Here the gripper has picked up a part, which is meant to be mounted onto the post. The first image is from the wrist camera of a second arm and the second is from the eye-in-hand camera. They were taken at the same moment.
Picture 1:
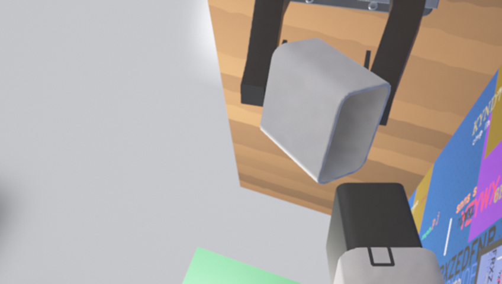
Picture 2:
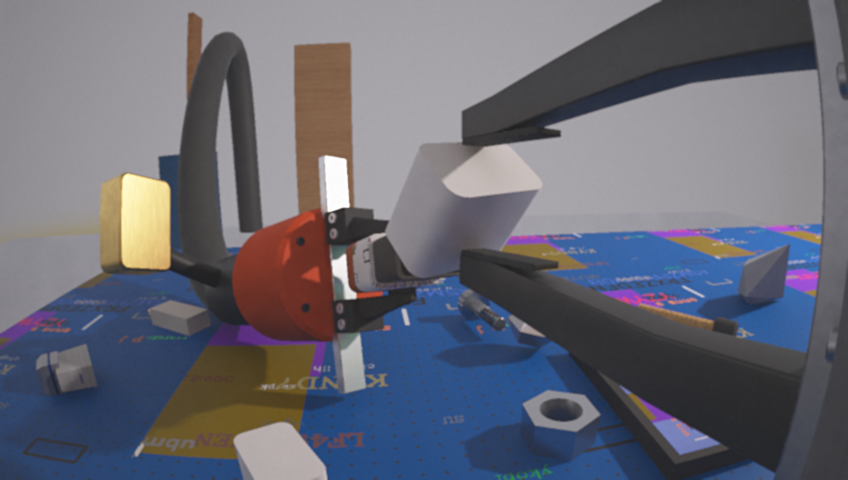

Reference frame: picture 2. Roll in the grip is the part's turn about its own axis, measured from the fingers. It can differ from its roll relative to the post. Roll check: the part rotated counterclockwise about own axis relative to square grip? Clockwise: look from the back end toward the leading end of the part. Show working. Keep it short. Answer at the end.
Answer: Across its leading end, its midline runs from [426, 219] to [460, 269]
Square in the fingers, that would run from [430, 219] to [456, 270]
So it's rolled about 9° counterclockwise
Final answer: Yes
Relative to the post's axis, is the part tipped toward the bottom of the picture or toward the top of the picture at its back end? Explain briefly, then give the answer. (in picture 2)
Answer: Leading end at [442, 243]
30 mm back along its center line: [478, 176]
If it were straight, that would be at [494, 228]
The difference has a component of 55.5 px toward the top of the picture
At about 3.42 px/mm, that's 55.5 / 3.42 = 16.2 mm
Its back end leans asin(16.2 / 30) = 33° that way, so its leading end points toward the bottom of the picture
Final answer: Up
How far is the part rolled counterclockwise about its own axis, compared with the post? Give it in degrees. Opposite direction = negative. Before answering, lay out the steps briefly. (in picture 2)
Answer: Across its leading end, its midline runs from [426, 219] to [460, 269]
Matched to the post, that would run from [430, 219] to [455, 270]
So it's rolled about 10° counterclockwise
Final answer: 10
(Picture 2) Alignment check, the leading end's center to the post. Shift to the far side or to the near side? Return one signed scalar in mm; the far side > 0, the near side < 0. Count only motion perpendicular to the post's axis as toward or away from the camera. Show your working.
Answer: Picture 2: leading end at [442, 243], post at [433, 252]
Picture 1: leading end at [353, 135], post at [362, 219]
Let g be the gap along the axis, d the offset away from picture 2's camera, and s the offset downward in picture 2
s ≈ -2.1 mm
In picture 2 it looks 4.0 mm out along the axis: 0.49 g + 0.87 d + 0.01 s = 4.0
In picture 1 it looks 27.1 mm out along the axis: 0.79 g - 0.54 d - 0.29 s = 27.1
Solving: g = 26.5 mm, d = -10.3 mm
Final answer: 10.3
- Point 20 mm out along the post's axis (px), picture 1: [352, 172]
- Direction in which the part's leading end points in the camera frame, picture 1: [0.56, 0.55, -0.62]
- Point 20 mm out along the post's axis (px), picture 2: [459, 245]
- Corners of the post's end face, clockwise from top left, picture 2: [392, 229], [465, 227], [470, 273], [397, 279]
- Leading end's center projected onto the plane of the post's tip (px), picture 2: [409, 254]
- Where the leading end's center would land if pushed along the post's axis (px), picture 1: [368, 197]
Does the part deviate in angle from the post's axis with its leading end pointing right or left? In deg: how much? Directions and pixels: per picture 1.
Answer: 32° right
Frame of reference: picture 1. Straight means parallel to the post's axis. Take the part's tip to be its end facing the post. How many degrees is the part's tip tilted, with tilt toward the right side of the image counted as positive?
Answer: 32°
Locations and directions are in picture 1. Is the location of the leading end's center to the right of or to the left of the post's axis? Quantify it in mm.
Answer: 3.1 mm right
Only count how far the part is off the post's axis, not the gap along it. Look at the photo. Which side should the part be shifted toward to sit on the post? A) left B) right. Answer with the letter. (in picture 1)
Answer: A
